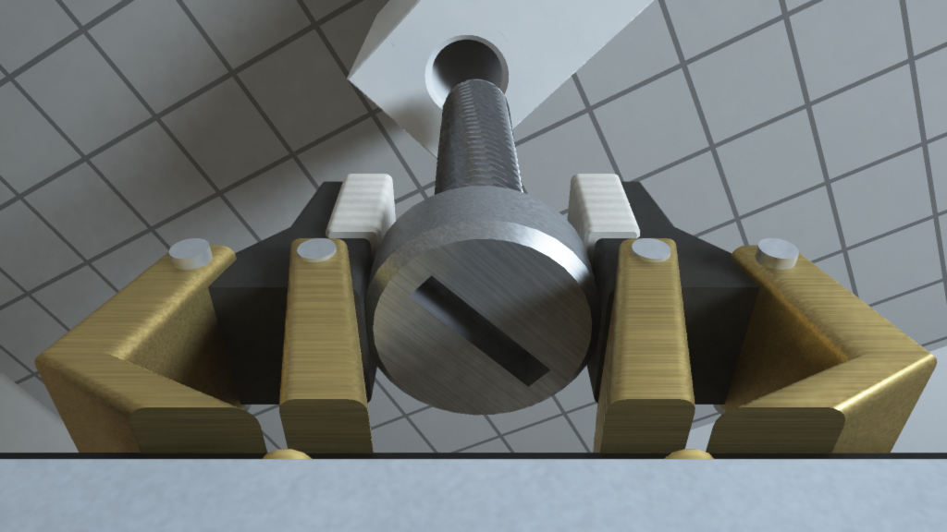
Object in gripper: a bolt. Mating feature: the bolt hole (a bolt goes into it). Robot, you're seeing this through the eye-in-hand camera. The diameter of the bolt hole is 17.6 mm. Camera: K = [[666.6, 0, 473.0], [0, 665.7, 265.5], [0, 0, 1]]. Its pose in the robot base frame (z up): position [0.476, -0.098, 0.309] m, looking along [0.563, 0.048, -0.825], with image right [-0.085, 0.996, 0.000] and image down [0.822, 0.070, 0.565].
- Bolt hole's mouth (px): x=466, y=77
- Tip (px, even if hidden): x=475, y=110
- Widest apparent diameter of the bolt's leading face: 61 px
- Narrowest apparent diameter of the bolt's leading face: 59 px
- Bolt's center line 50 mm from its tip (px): x=478, y=203
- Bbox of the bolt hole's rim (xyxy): [431, 41, 502, 111]
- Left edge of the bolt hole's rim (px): x=431, y=77
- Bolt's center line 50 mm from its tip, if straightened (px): x=476, y=217
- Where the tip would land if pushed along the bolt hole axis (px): x=475, y=96
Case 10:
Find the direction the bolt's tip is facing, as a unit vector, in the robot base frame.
[0.06, 0.00, -1.00]
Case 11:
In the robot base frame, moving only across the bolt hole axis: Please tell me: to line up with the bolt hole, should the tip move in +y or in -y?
-y
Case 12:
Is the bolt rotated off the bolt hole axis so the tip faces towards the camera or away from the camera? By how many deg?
Away, 3 degrees
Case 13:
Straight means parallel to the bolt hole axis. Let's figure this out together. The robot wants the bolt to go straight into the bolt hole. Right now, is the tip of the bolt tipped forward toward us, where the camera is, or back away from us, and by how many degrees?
Back away from us, 3 degrees.
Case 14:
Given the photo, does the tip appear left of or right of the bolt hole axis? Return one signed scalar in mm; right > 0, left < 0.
+2.2
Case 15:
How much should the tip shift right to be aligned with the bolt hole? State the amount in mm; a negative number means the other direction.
-2.2
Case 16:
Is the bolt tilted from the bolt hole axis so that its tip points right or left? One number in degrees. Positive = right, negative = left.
0
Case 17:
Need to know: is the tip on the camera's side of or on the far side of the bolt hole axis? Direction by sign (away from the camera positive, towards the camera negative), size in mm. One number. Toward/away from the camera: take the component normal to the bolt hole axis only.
+4.9
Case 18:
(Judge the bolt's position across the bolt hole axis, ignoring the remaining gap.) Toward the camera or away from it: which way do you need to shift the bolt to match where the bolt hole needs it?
Toward
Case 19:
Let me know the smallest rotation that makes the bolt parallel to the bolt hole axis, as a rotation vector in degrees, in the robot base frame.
[0, 3, 0]
